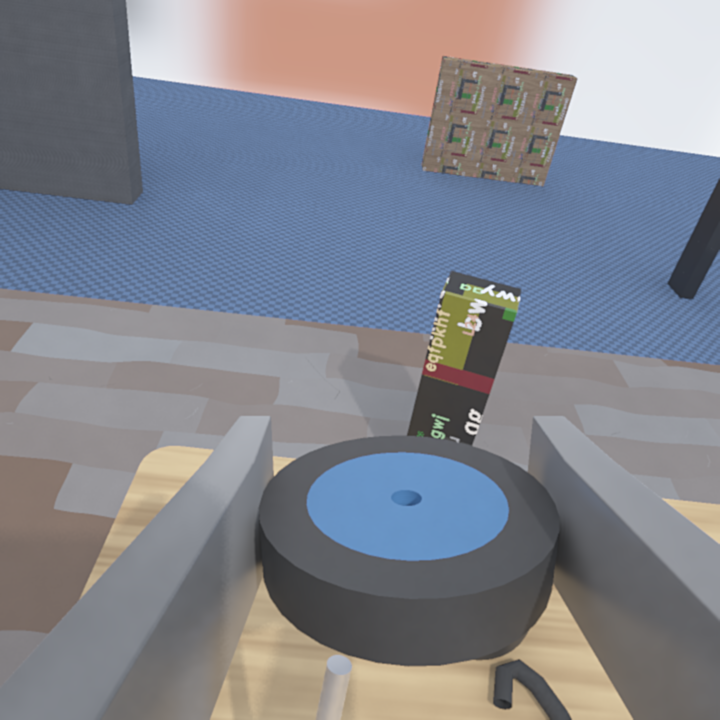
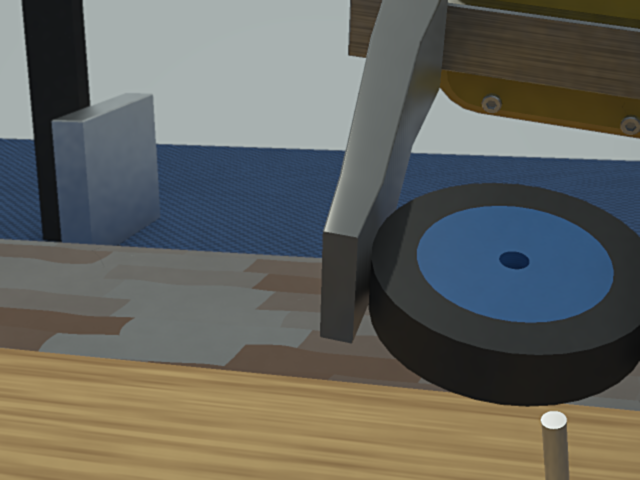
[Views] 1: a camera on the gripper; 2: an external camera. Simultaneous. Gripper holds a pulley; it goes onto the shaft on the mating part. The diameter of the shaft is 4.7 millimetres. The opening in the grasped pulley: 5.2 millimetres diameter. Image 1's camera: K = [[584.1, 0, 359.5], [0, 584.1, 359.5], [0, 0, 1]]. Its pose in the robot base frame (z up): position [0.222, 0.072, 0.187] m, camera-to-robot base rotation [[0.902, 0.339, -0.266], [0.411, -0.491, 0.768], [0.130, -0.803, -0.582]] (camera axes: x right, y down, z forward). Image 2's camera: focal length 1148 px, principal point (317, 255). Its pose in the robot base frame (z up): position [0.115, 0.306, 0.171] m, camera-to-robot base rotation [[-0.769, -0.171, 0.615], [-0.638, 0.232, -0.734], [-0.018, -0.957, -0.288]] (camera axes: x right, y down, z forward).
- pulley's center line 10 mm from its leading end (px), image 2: (513, 268)
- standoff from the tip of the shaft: 25.0 mm
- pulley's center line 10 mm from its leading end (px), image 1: (406, 507)
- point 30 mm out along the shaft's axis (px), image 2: (546, 294)
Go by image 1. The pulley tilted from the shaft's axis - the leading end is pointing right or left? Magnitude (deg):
right, 10°
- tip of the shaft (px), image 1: (339, 664)
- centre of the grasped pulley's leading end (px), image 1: (404, 557)
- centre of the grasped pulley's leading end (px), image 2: (506, 313)
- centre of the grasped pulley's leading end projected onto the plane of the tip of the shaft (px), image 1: (377, 671)
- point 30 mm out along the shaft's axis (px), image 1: (369, 524)
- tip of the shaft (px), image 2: (553, 419)
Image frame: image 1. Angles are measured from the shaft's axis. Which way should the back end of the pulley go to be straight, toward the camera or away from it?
Away from the camera, by 3°.
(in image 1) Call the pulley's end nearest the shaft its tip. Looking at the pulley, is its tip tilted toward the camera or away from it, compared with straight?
away
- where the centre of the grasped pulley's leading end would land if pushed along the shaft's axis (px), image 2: (515, 415)
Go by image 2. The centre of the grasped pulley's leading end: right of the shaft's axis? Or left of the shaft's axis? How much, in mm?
left, 7.1 mm
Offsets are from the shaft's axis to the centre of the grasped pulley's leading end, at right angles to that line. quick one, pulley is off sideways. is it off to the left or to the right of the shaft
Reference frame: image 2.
to the left
